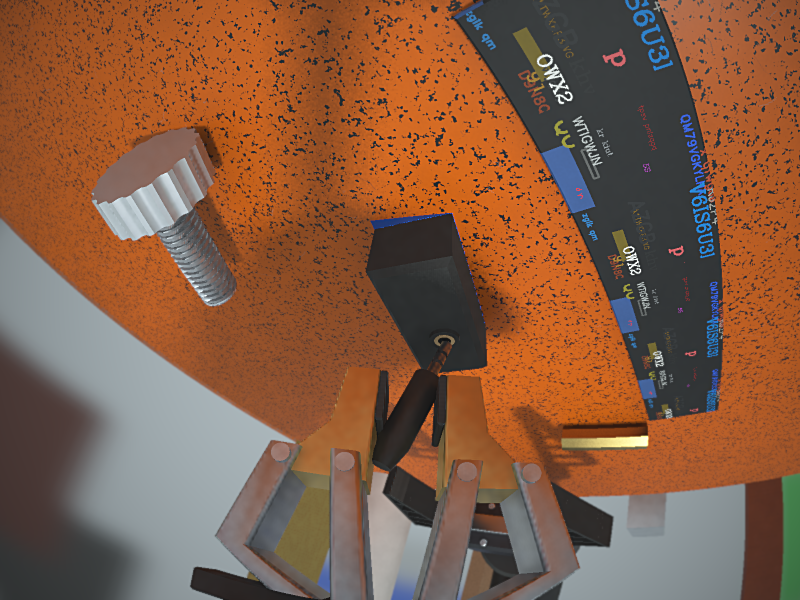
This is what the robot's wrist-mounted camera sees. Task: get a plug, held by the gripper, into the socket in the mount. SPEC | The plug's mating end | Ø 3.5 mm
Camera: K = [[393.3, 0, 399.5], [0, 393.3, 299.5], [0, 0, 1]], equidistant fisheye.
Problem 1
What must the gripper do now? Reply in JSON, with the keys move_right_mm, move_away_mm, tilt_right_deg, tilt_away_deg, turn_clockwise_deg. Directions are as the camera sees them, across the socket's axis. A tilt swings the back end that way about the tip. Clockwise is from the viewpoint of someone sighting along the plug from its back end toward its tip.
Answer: {"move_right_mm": -1.0, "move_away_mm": 0.8, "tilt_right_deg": 21, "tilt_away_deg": 4, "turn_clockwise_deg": 0}
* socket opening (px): (444, 341)
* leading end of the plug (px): (447, 343)
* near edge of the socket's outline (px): (444, 337)
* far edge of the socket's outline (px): (444, 344)
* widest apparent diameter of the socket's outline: 13 px
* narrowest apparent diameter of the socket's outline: 7 px
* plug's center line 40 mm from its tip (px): (386, 456)
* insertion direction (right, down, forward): [0.09, -0.76, 0.64]
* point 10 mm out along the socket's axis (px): (443, 368)
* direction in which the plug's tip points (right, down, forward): [0.45, -0.66, 0.60]
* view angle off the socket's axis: 56 degrees
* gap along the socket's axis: 1 mm
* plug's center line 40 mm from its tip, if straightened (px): (442, 472)
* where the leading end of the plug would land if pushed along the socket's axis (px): (447, 339)
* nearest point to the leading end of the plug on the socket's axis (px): (444, 344)
